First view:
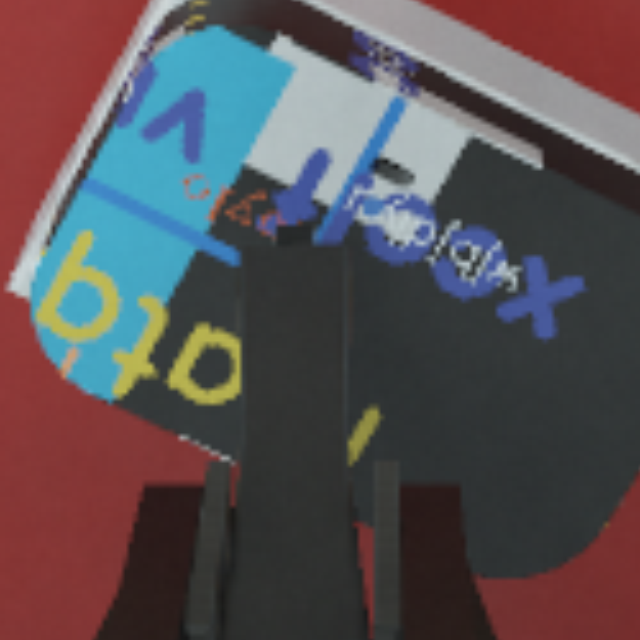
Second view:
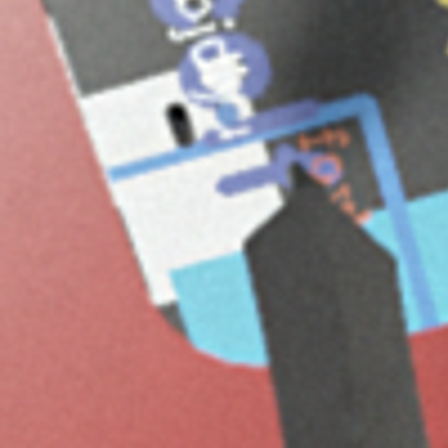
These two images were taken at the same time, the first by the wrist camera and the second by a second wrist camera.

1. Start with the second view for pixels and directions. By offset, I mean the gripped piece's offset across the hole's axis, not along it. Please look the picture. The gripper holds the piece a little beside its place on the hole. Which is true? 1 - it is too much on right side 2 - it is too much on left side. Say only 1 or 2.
1
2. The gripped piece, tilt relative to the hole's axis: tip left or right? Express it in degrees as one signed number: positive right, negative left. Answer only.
0
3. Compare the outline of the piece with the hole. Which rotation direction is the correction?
Clockwise
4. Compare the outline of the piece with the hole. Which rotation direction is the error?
Counterclockwise
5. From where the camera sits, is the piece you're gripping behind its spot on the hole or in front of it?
Behind
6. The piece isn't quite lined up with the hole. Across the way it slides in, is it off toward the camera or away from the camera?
away
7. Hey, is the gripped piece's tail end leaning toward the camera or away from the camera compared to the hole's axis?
Toward
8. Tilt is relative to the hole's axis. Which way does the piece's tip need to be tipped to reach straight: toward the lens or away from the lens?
Toward the lens, by 2°.
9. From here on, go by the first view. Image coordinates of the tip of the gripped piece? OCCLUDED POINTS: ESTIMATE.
[294, 231]
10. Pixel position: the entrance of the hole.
[391, 172]
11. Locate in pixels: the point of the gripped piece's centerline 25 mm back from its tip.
[294, 350]
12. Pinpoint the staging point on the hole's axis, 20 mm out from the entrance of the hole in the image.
[393, 255]
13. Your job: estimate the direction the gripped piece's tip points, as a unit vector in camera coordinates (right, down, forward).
[-0.03, -0.29, 0.96]
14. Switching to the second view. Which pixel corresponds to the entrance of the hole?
[180, 125]
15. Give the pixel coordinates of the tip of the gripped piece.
[305, 178]
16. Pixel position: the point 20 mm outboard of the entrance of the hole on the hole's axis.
[194, 260]
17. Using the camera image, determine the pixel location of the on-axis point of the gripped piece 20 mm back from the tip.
[330, 312]
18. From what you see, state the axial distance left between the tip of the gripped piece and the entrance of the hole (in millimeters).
3
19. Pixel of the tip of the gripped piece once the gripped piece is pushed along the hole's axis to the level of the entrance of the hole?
[300, 157]
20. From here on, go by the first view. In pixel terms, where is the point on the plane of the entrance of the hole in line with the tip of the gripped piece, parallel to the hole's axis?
[295, 218]
